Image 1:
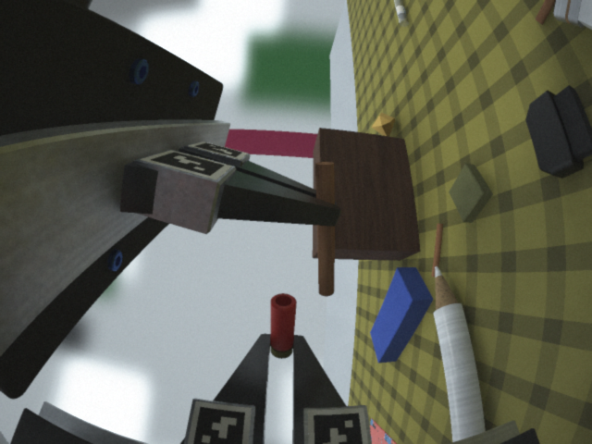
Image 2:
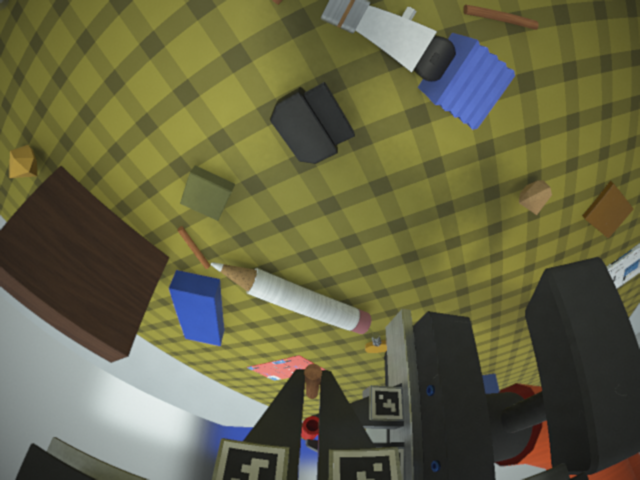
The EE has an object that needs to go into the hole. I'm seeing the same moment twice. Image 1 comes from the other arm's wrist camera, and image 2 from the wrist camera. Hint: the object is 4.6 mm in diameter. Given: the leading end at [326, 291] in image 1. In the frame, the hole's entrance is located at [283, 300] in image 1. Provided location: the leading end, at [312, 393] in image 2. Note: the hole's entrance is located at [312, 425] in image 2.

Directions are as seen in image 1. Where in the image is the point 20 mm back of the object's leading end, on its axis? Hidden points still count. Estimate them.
[326, 228]

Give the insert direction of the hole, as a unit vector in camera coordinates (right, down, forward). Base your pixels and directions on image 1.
[-0.06, 0.91, 0.41]

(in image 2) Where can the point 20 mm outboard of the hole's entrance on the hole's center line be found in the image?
[317, 416]

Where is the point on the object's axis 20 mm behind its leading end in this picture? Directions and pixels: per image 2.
[312, 383]

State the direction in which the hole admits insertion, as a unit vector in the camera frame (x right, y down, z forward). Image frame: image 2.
[-0.11, 0.70, 0.71]

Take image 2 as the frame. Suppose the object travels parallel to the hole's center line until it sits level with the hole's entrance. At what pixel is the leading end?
[311, 395]

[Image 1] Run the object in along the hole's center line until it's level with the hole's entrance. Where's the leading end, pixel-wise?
[325, 299]

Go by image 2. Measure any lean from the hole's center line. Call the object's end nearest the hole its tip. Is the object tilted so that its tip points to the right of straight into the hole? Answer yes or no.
yes

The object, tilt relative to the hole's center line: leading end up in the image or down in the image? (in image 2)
Up

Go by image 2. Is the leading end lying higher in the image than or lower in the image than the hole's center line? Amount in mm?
12.4 mm higher

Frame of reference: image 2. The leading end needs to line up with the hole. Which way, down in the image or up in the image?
Down
